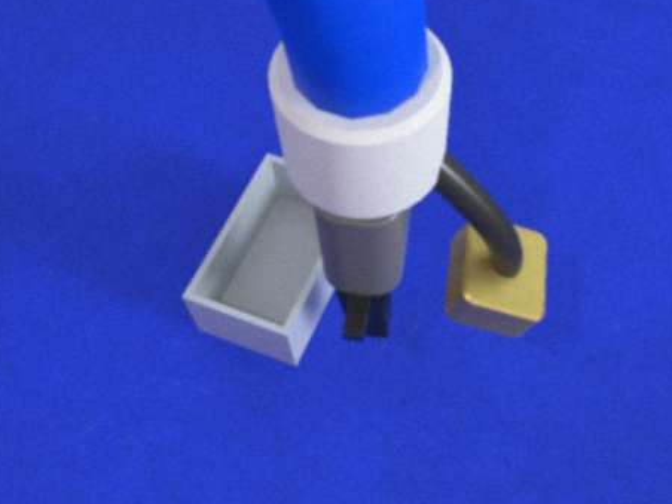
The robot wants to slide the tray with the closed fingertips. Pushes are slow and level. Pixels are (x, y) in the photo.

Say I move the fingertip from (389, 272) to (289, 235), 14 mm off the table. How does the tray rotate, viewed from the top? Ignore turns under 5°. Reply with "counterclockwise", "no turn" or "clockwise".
counterclockwise
